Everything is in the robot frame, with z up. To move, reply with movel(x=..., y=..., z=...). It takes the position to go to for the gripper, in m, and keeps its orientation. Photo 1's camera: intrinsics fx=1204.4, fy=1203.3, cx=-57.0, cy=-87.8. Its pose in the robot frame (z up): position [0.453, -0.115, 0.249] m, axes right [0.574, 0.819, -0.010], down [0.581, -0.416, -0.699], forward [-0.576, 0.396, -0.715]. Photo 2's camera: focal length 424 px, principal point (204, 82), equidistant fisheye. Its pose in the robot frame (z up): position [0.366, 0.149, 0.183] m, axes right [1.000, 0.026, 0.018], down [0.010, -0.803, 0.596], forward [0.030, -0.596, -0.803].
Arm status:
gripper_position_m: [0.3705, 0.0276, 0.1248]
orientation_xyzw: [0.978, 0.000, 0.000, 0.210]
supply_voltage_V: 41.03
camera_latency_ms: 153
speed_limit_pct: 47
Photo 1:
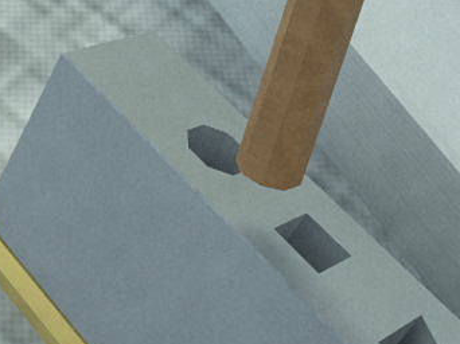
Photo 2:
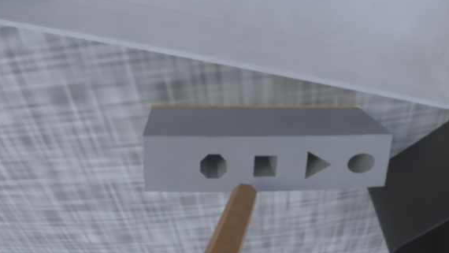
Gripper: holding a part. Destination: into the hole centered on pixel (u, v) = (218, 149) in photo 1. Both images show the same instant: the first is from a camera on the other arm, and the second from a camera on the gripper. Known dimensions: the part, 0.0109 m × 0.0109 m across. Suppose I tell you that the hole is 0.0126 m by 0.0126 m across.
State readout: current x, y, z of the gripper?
[0.3705, 0.0276, 0.1248]
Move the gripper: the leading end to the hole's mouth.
movel(x=0.3565, y=0.0321, z=0.1115)
